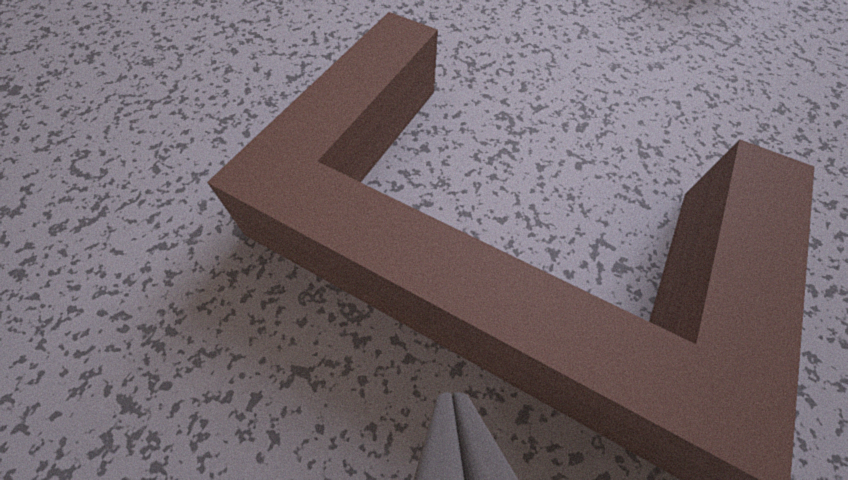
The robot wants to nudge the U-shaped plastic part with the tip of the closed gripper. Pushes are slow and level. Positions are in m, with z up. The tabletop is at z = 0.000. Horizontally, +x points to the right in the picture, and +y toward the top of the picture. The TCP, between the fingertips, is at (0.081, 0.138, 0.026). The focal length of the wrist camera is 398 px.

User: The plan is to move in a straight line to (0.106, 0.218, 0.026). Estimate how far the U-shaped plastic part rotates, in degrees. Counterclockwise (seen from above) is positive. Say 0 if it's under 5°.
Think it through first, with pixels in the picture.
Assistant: The push goes from (451, 402) to (514, 156).
In the picture, it goes mostly up.
The center of mass is at (495, 233). Projected to the push's height, it's at (501, 217).
The push's line passes through the center of mass.
Pushing up, through the center of mass, slides it with almost no turn.
Answer: 0
